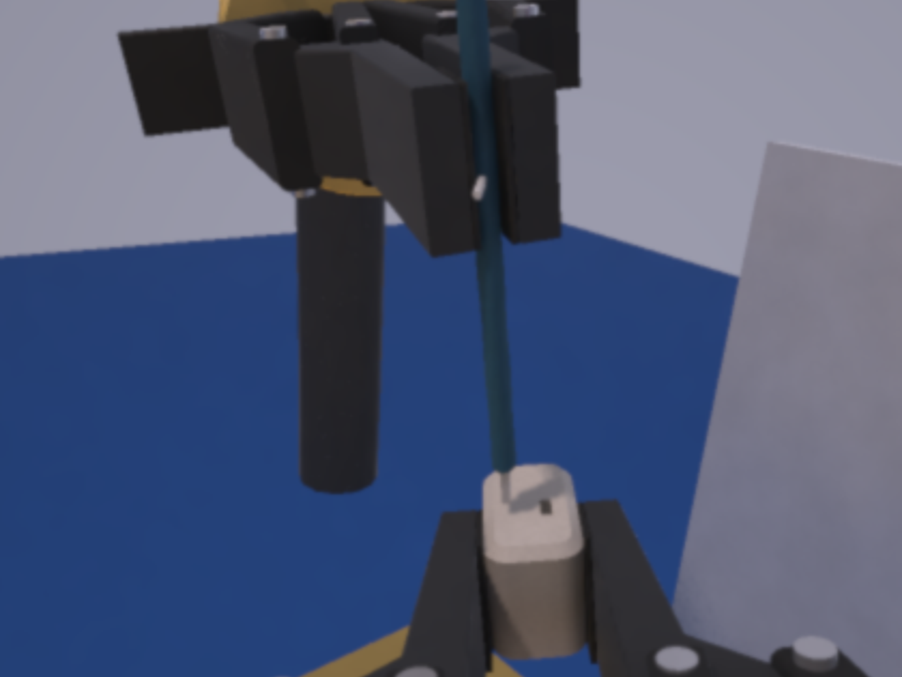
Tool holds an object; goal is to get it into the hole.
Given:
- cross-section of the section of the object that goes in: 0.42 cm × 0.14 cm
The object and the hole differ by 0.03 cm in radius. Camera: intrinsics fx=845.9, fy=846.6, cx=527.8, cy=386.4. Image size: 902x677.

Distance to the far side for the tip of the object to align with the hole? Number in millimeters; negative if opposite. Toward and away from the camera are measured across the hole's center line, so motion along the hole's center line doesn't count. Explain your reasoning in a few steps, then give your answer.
Tip at (506, 497), hole at (545, 507)
Gap along the axis ≈ 2.4 mm
Pushed straight in, it lands at (507, 510)
Its miss has a component of 0.0 px to the near side
Scale that way ≈ 3.15 px/mm
Offset = 0.0 / 3.15 = 0.0 mm
=> 0.0

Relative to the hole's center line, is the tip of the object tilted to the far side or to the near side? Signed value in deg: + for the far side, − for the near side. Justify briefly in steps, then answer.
If it were straight, the object would be seen about 60° from end-on
It's seen about 59° from end-on
Its back end leans 60 - 59 = 1° to the near side, so its tip points to the far side
=> 1

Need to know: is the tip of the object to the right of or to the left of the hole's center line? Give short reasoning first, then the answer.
Tip at (506, 497), hole at (545, 507)
Gap along the axis ≈ 2.4 mm
Pushed straight in, it lands at (507, 510)
Its miss has a component of 38.4 px left
Scale that way ≈ 6.0 px/mm
Offset = 38.4 / 6.0 = 6.4 mm
=> left
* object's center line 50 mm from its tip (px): (485, 193)
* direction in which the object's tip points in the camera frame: [0.05, 0.91, 0.41]
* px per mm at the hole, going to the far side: 3.2
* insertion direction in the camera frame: [0.06, 0.92, 0.39]
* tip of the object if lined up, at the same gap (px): (545, 494)
